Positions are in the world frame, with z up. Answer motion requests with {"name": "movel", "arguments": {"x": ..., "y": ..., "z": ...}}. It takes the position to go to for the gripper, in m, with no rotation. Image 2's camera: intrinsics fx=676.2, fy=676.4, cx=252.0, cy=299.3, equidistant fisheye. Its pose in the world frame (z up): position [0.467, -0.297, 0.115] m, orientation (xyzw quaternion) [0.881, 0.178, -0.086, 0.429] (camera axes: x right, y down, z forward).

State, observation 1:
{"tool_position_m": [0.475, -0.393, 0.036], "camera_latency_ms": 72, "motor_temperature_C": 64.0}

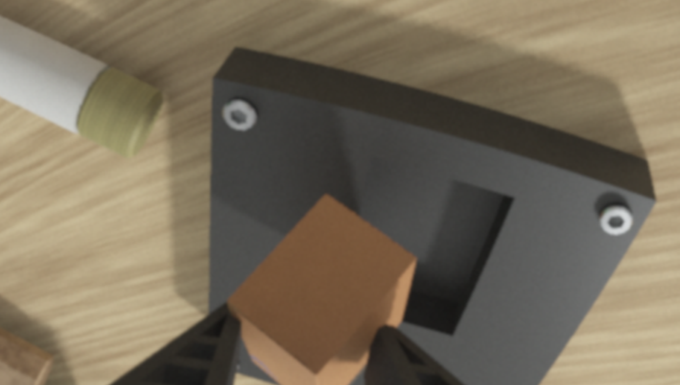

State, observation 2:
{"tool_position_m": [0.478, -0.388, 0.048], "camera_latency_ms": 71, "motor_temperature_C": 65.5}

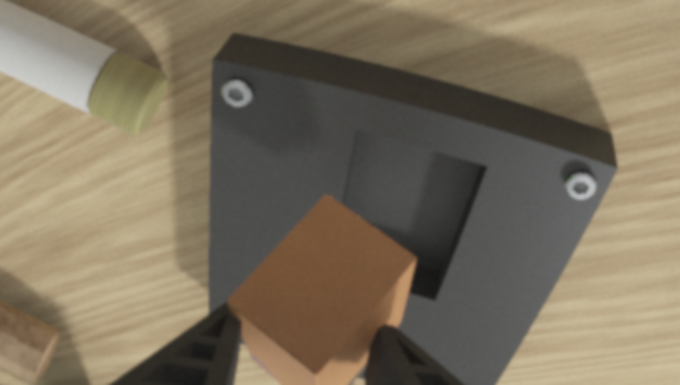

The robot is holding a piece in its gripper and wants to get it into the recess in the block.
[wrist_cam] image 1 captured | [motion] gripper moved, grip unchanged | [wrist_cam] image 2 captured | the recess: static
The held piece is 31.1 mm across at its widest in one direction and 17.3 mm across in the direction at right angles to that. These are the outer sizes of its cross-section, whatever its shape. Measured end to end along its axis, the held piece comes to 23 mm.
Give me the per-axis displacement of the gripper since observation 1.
[0.003, 0.005, 0.012]
